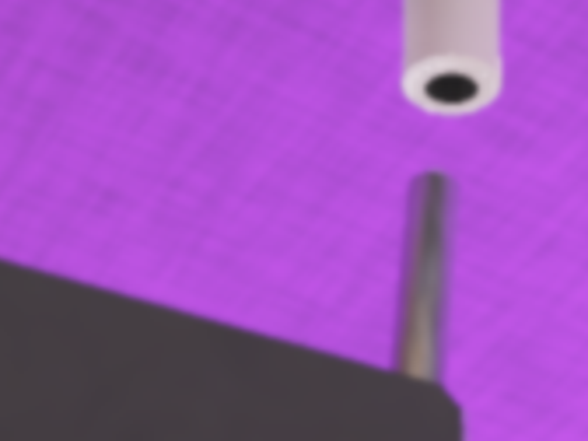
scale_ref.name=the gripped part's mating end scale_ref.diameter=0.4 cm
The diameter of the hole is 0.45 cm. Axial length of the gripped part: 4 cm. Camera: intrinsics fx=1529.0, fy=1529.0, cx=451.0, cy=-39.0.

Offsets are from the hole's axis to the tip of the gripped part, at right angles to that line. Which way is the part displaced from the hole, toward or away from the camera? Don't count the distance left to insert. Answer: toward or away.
toward
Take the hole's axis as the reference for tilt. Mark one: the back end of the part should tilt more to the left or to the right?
right
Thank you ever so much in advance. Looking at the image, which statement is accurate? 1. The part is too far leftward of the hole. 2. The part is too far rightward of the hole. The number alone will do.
1
